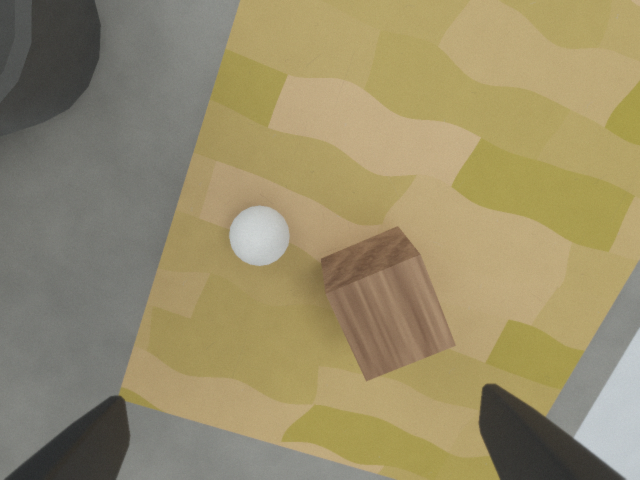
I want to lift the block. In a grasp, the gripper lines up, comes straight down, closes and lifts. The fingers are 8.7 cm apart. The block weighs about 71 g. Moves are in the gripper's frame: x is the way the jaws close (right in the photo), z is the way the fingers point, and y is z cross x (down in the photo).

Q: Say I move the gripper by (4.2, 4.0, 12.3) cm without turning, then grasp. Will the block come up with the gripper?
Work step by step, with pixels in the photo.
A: Open fingertips: (300, 328) and (464, 323)
Their height above the table: 2.5 cm
Way in: clear.
The fingers overlap it by 2.5 cm from their tips.
Width at the pads: 5.3 cm
Once gripped, the pads press on it about 10° from head-on.
Weight: about 71 g
Center of mass: (383, 298), 1.7 cm horizontally from the middle of where it's gripped
The pads can hold that.
Answer: Yes.

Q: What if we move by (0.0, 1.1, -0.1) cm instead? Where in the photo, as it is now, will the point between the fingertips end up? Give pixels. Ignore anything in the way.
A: (307, 453)

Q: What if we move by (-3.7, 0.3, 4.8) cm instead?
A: (197, 335)
